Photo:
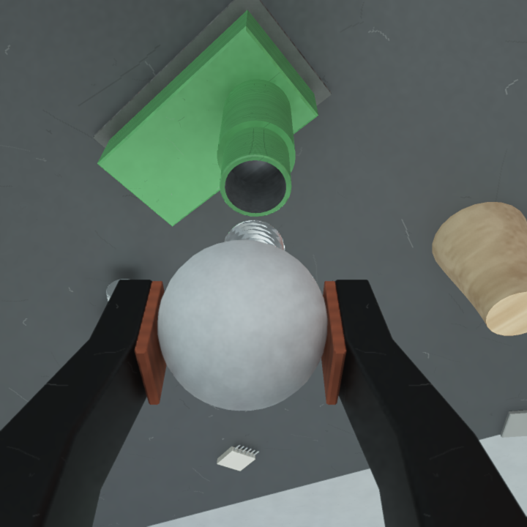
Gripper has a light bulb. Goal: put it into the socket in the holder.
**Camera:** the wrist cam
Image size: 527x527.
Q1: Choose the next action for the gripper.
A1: Swing the light bulb's rear end 3 deg right and 14 deg to the far side, pivoting on its leading end. Shift the light bulb 8 mm to the near side. Then slide it straight in.
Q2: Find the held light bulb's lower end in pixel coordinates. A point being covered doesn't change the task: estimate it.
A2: (254, 246)
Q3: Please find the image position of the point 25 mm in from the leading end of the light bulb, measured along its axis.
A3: (247, 292)
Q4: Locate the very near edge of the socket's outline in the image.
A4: (256, 160)
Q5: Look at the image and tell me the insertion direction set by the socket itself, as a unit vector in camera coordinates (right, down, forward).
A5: [0.00, -0.65, 0.76]
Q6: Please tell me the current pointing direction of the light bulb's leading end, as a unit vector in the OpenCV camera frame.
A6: [0.04, -0.45, 0.89]
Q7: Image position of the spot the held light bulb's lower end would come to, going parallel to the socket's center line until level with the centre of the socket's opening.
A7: (255, 210)
